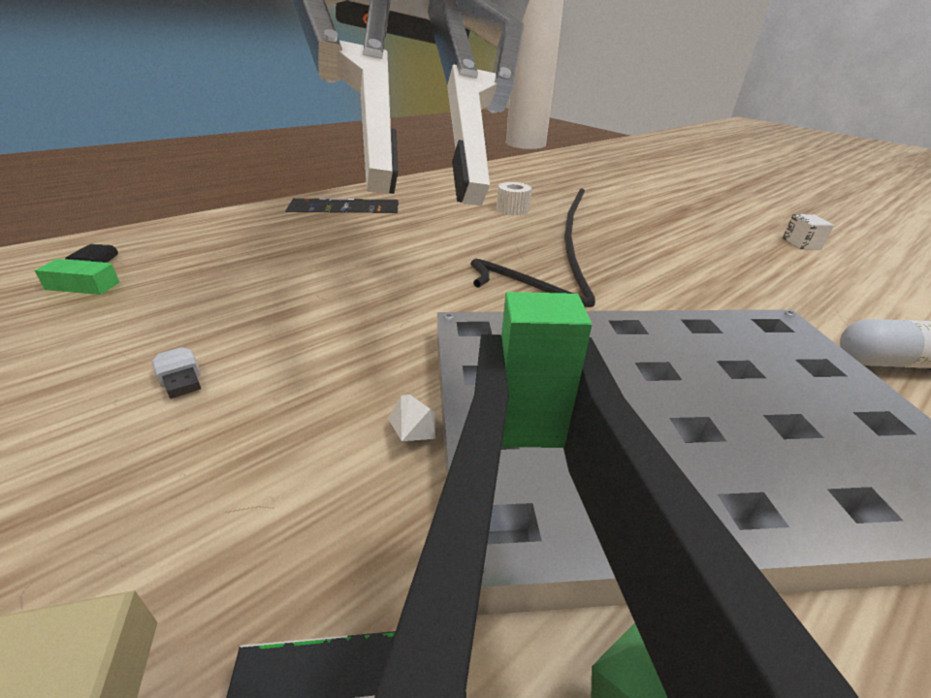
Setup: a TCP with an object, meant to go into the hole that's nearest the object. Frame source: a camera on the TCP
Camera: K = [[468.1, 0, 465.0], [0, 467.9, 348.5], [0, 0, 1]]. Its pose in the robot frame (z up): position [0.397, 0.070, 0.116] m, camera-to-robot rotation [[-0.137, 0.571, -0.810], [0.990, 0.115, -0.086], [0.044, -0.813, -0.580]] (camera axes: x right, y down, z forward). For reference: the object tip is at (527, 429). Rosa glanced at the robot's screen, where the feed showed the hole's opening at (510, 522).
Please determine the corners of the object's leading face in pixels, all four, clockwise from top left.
(493, 411), (554, 412), (564, 448), (497, 447)
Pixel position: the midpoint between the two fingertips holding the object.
(529, 375)
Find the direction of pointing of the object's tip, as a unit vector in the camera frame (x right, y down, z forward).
[-0.04, 0.82, 0.57]
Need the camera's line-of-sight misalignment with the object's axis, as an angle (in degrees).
47°
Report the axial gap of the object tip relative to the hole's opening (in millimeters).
41.4 mm
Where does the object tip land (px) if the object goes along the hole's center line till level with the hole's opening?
(510, 530)
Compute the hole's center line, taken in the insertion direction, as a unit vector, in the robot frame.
[0.00, 0.00, -1.00]
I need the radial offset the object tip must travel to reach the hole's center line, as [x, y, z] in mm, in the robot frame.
[-2.6, -0.1, 0.0]
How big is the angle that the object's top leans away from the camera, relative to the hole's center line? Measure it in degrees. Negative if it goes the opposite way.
1
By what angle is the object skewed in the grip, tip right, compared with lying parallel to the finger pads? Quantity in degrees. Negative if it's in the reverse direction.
0
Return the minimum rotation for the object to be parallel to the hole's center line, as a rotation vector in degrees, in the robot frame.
[0, 1, 0]
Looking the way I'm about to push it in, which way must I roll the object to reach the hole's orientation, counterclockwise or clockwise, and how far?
Counterclockwise, 4°.
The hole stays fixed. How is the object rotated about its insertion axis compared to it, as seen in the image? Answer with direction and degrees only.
clockwise 4 degrees
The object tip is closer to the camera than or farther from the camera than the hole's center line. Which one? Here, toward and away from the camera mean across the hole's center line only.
closer
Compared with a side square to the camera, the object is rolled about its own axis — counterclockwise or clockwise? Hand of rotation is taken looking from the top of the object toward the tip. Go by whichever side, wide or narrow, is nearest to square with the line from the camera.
counterclockwise
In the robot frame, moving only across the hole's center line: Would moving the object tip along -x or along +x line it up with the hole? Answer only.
-x
